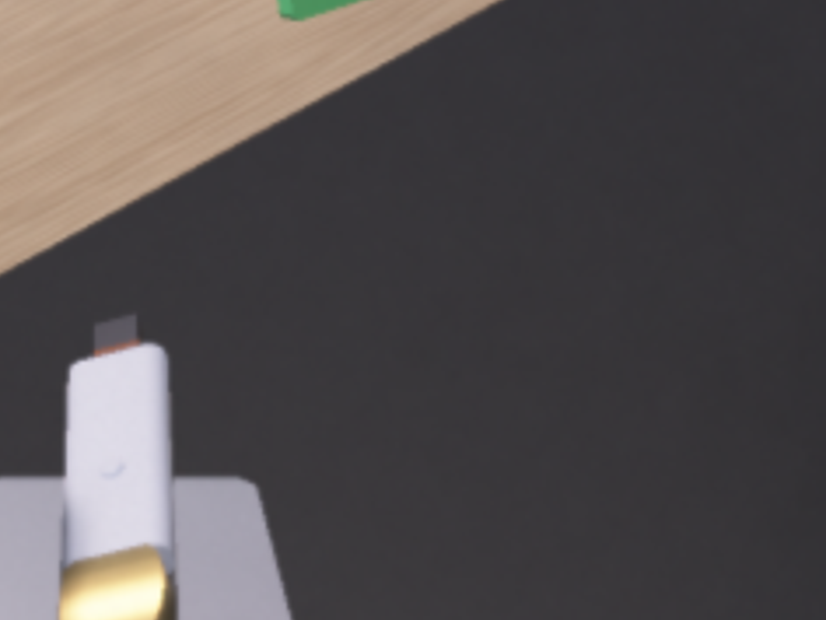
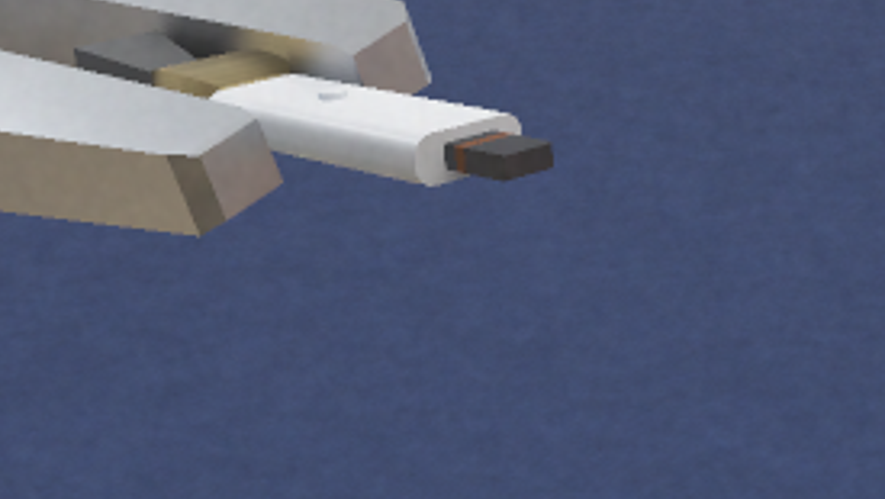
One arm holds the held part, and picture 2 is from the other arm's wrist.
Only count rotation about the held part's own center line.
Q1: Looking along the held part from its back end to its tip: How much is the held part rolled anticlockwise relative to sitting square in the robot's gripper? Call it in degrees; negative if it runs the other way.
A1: 18
